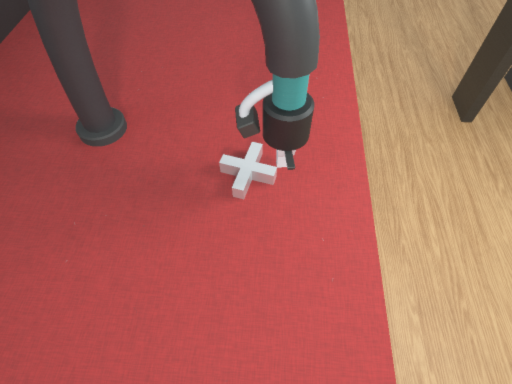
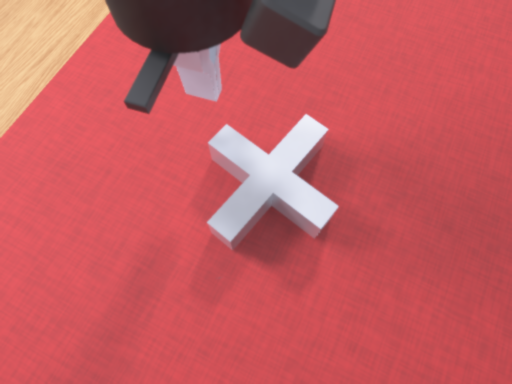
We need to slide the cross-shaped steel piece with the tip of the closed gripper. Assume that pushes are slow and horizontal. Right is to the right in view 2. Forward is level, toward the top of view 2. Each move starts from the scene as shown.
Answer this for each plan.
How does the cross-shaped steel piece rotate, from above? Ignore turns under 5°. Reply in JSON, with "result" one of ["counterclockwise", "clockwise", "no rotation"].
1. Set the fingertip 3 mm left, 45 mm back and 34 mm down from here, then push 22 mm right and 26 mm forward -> {"result": "clockwise"}
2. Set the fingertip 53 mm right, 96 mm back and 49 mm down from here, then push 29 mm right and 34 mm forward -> {"result": "counterclockwise"}
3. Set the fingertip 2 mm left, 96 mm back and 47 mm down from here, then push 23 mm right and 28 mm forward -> {"result": "no rotation"}
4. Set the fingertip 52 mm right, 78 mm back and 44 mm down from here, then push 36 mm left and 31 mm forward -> {"result": "clockwise"}
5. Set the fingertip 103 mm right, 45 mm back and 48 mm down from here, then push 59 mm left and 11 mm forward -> {"result": "counterclockwise"}
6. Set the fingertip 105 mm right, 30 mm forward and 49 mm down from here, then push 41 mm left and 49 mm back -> {"result": "no rotation"}
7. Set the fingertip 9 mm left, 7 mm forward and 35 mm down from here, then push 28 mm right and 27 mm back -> {"result": "no rotation"}
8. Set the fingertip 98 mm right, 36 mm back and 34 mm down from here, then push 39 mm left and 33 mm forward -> {"result": "counterclockwise"}
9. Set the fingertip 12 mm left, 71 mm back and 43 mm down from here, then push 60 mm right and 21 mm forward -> {"result": "counterclockwise"}
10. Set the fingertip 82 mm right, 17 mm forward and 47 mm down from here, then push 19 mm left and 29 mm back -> {"result": "no rotation"}
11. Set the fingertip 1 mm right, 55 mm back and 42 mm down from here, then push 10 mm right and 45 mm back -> {"result": "counterclockwise"}
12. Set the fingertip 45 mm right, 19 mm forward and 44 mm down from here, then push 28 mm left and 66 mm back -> {"result": "counterclockwise"}
